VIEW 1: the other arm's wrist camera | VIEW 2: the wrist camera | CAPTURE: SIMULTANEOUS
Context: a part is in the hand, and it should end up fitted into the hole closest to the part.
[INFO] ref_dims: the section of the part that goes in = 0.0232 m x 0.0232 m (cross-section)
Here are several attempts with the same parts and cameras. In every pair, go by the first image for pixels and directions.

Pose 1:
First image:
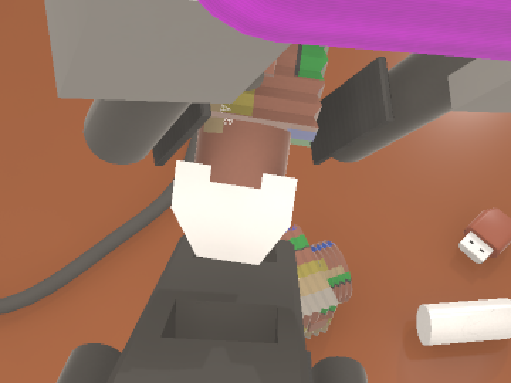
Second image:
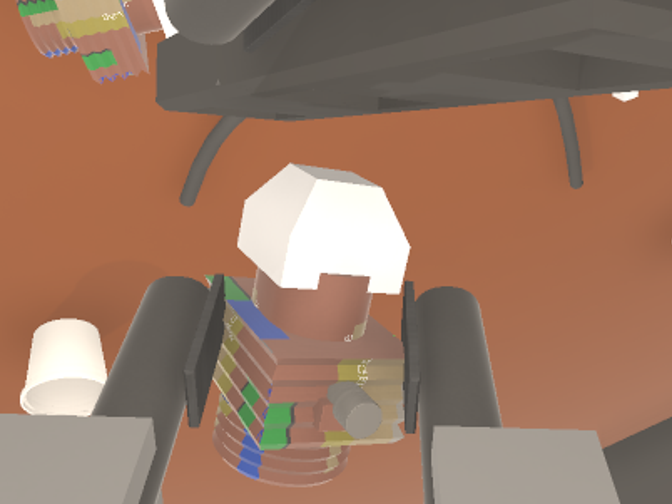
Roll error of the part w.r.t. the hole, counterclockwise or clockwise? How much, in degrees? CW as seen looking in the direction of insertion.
2° clockwise
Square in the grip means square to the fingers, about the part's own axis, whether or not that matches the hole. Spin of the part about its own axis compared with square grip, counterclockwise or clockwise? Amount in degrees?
27° clockwise
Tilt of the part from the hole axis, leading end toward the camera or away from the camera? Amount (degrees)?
11° toward
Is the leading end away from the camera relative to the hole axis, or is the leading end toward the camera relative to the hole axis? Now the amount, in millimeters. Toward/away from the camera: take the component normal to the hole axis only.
2.2 mm away
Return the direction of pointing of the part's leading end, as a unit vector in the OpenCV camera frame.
[-0.15, 0.97, 0.18]
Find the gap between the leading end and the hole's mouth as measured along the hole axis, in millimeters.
13.1

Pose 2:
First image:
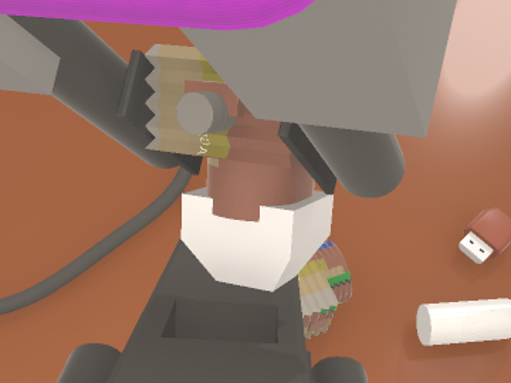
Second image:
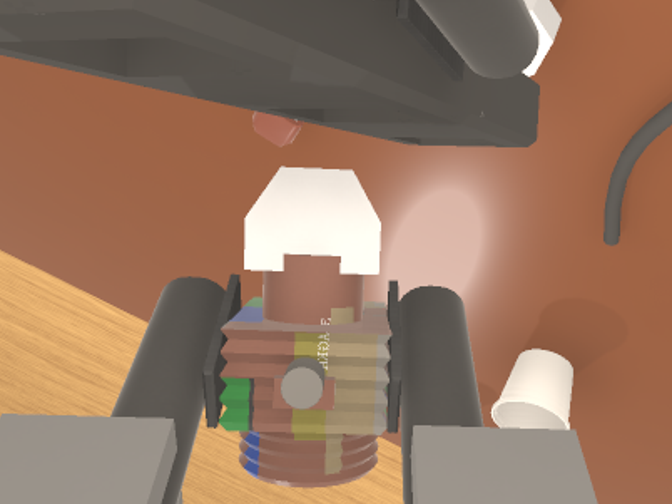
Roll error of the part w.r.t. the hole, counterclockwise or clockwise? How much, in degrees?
23° clockwise
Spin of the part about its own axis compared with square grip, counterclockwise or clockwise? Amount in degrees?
0°
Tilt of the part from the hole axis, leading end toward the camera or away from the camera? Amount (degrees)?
0°
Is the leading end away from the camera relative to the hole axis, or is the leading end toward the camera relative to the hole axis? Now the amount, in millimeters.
0.0 mm
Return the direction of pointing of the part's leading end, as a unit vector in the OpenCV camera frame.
[-0.08, 0.92, 0.38]
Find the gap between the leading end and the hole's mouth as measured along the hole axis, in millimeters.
9.7
